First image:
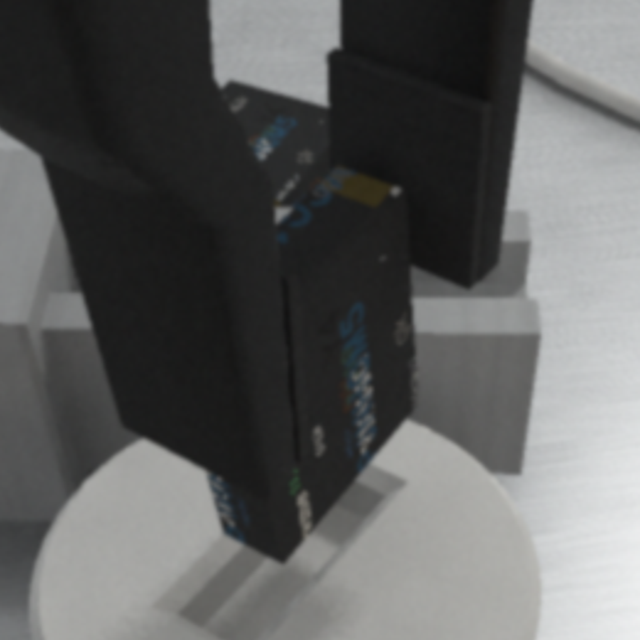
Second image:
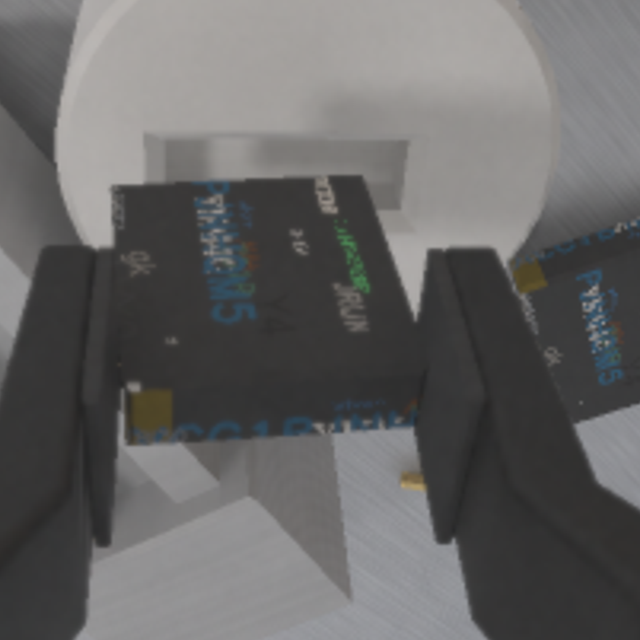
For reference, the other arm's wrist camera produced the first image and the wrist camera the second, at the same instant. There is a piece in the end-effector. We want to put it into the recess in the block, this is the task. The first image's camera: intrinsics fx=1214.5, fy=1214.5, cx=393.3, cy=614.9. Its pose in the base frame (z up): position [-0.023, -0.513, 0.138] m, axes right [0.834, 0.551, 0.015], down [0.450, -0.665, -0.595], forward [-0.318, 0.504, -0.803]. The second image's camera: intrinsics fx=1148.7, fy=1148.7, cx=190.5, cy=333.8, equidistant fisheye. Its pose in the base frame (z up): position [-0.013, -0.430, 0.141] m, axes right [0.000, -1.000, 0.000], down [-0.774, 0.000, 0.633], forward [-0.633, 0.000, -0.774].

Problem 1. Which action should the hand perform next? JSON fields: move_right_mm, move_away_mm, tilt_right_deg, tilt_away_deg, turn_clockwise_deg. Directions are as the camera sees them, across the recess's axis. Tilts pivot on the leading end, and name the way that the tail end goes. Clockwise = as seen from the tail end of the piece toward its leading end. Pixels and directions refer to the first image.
{"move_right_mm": -5.3, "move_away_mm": -3.7, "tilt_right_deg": 5, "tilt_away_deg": 3, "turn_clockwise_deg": 0}
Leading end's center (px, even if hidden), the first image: (325, 471)
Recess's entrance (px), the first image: (284, 542)
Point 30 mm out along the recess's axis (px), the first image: (268, 350)
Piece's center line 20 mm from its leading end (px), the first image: (304, 346)
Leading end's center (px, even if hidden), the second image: (236, 207)
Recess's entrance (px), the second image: (285, 183)
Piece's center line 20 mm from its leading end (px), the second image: (260, 323)
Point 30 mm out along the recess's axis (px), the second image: (305, 346)
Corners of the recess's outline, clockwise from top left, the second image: (161, 146), (411, 149), (402, 219), (162, 218)
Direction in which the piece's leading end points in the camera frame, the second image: [-0.09, -0.65, 0.75]
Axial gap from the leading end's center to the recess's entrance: 8.0 mm
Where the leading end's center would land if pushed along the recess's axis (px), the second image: (233, 170)
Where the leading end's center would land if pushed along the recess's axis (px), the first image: (326, 516)
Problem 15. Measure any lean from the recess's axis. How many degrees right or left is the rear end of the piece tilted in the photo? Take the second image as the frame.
5° right.
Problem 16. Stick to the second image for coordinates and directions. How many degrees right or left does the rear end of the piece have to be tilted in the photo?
5° left.
